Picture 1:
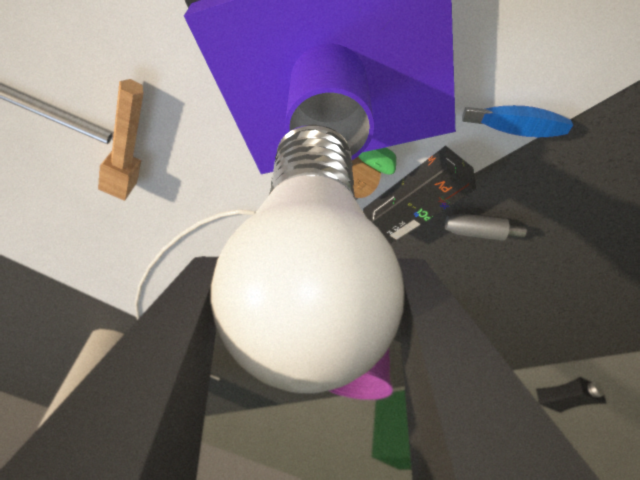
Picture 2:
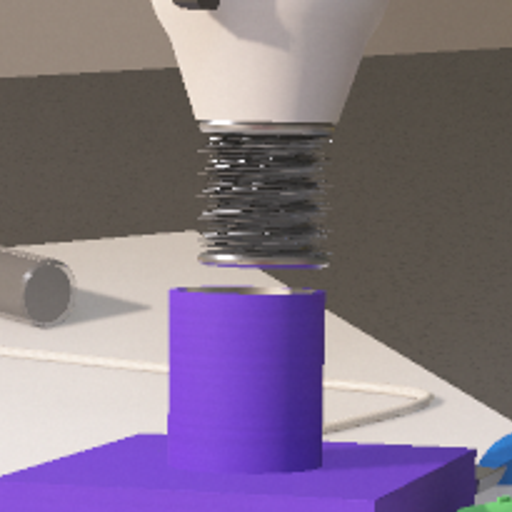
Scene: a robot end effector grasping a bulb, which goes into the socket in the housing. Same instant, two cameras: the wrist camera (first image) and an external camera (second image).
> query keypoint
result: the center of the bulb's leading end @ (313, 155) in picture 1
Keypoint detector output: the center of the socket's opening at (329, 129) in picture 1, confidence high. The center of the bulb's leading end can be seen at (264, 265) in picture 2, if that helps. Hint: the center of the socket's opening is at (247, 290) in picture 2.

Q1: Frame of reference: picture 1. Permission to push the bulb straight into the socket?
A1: Not yet. Shift the bulb 5.1 mm right and 6.8 mm closer to the camera. Then guide it straight in.
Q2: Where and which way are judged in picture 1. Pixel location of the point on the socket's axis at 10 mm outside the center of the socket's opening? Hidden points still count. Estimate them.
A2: (329, 147)
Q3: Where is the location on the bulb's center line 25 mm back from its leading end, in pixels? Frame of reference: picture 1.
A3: (311, 207)
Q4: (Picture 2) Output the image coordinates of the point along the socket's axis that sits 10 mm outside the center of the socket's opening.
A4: (248, 236)
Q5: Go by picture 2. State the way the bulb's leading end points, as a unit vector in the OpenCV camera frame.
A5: [-0.02, 0.97, 0.23]
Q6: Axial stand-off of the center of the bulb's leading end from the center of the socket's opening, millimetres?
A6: 5.1 mm
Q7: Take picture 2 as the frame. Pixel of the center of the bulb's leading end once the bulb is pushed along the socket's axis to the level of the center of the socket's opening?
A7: (263, 292)
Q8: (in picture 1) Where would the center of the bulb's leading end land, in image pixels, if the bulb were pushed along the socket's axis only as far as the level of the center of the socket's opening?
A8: (314, 146)
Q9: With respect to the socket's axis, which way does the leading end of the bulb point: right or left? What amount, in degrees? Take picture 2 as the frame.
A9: 0°
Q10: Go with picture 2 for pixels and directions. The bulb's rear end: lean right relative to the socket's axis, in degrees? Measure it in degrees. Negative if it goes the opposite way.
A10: 0
